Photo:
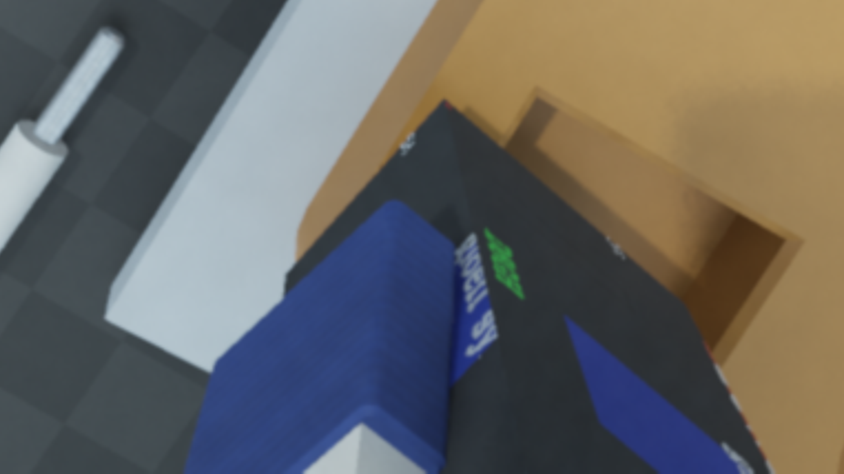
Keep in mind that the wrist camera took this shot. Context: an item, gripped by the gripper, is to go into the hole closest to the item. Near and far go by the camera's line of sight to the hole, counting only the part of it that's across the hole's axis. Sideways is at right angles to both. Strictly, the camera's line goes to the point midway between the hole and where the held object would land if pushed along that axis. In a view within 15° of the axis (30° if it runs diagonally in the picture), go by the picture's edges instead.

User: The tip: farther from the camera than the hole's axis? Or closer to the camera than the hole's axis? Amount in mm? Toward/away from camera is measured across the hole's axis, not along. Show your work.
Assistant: Tip at (486, 287), hole at (606, 267)
Gap along the axis ≈ 11.1 mm
Pushed straight in, it lands at (472, 246)
Its miss has a component of 73.7 px closer to the camera
Scale that way ≈ 7.34 px/mm
Offset = 73.7 / 7.34 = 10.0 mm
Answer: closer, 10.0 mm
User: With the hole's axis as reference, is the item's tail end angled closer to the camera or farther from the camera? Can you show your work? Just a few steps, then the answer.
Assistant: If it were straight, the item would be seen about 28° from end-on
It's seen about 24° from end-on
Its tail end leans 28 - 24 = 4° closer to the camera, so its tip points farther from the camera
Answer: closer
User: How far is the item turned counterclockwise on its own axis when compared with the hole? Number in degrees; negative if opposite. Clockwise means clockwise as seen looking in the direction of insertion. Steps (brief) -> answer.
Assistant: Across its tip, its midline runs from (409, 370) to (562, 203)
Matched to the hole, that would run from (425, 381) to (546, 192)
So it's rolled about 10° clockwise
Answer: -10
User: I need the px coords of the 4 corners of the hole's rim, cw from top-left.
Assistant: (538, 100), (790, 244), (670, 426), (417, 290)
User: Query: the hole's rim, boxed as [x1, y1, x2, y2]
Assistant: [417, 100, 790, 426]
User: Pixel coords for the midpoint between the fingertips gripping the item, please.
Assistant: (533, 465)
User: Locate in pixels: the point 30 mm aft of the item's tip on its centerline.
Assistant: (514, 415)
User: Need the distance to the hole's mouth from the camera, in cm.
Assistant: 19.5 cm
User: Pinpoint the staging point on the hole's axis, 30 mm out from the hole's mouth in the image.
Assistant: (672, 392)
